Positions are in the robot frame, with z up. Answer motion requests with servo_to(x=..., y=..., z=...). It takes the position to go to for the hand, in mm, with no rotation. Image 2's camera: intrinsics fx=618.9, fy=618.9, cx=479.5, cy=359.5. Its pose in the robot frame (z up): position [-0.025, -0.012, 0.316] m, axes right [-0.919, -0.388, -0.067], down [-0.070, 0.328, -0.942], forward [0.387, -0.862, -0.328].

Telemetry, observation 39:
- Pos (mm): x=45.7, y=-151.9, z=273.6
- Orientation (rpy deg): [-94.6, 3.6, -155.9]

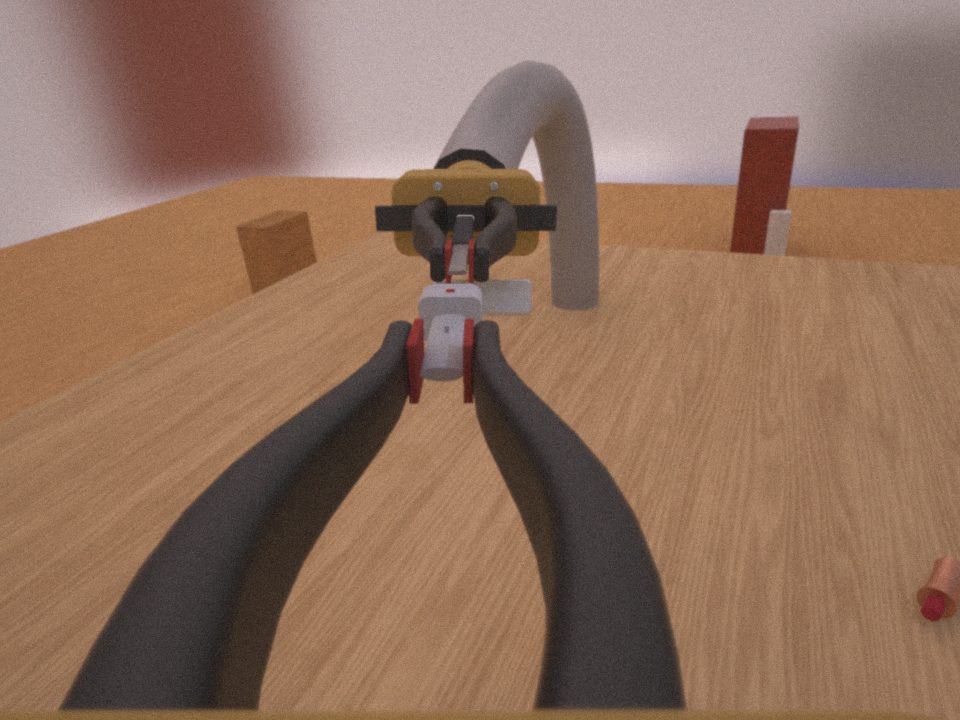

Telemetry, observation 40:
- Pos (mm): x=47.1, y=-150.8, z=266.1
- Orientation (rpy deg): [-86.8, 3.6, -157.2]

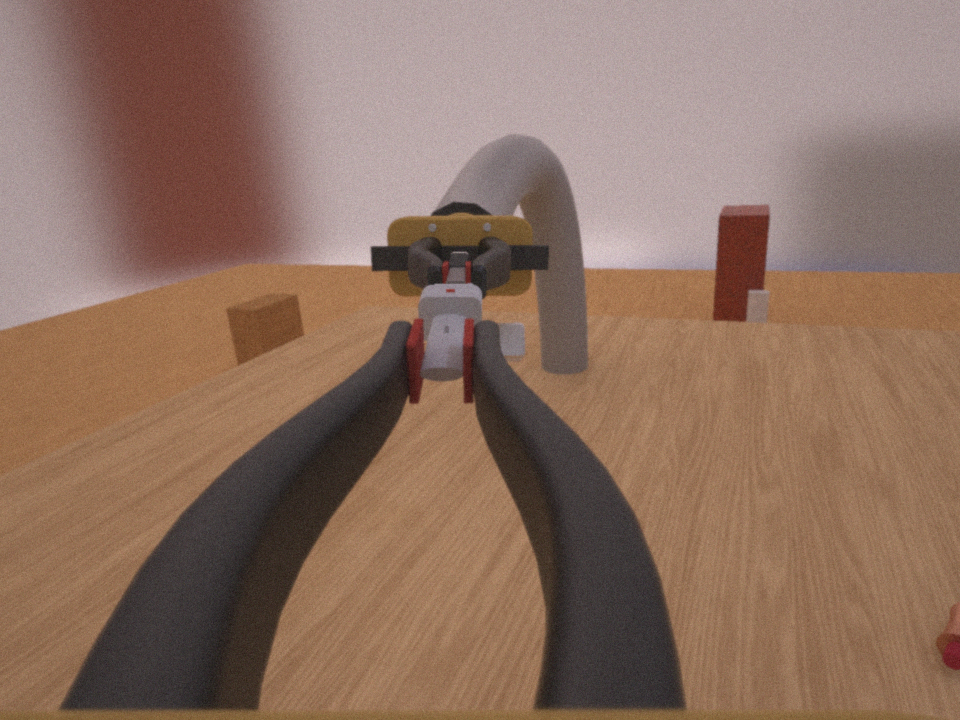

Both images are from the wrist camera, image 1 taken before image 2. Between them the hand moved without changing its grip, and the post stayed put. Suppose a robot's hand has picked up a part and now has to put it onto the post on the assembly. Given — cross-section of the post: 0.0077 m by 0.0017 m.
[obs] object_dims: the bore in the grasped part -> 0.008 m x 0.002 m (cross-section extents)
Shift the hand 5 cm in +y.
servo_to(x=47.1, y=-100.8, z=266.1)
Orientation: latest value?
[-86.8, 3.6, -157.2]
